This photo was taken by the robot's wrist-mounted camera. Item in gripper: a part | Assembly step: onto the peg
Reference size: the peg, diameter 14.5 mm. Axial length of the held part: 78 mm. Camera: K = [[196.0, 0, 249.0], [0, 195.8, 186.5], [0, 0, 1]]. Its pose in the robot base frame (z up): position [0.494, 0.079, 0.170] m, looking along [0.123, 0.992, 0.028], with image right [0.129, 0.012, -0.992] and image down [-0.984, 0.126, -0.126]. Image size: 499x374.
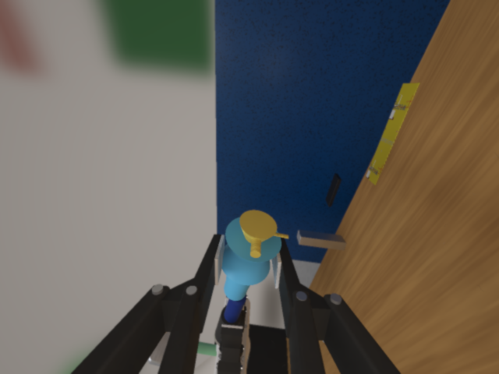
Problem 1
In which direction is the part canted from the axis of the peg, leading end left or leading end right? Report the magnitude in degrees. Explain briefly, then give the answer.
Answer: Leading end at (235, 288)
50 mm back along its center line: (248, 251)
If it were straight, that would be at (248, 251)
The difference has a component of 0.1 px right
At about 1.47 px/mm, that's 0.1 / 1.47 = 0.1 mm
Its back end leans asin(0.1 / 50) = 0° that way
Answer: 0°
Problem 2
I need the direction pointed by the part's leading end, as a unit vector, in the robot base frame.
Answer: [-0.74, 0.65, 0.13]
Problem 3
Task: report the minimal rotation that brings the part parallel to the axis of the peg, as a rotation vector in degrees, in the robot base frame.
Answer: [0, 0, 0]
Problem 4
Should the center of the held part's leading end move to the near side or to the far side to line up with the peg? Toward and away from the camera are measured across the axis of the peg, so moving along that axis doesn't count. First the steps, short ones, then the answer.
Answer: Leading end at (235, 288), peg at (238, 295)
Gap along the axis ≈ 11.7 mm
Pushed straight on, it lands at (232, 295)
Its miss has a component of 2.4 px to the near side
Scale that way ≈ 1.17 px/mm
Offset = 2.4 / 1.17 = 2.1 mm
Answer: Far side
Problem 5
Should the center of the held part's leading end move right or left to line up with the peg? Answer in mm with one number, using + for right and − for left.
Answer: 4.7
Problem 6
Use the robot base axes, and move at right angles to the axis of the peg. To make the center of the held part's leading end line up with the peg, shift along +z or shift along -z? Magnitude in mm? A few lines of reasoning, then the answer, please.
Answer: Move right ≈ 4.7 mm, along [-0.23, -0.07, -0.97]
Move to the far side ≈ 2.1 mm, along [0.63, 0.75, -0.21]
z: 4.7 × -0.97 + 2.1 × -0.21 = -5.0 mm
Answer: -z, 5.0 mm
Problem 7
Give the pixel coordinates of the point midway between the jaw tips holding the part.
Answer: (248, 247)
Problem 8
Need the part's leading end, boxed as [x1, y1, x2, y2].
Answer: [223, 277, 246, 300]
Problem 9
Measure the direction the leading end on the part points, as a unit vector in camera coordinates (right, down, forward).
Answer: [-0.22, 0.80, 0.56]
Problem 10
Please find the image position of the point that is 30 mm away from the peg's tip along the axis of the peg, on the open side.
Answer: (246, 276)
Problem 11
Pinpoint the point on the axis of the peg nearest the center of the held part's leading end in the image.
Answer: (241, 288)
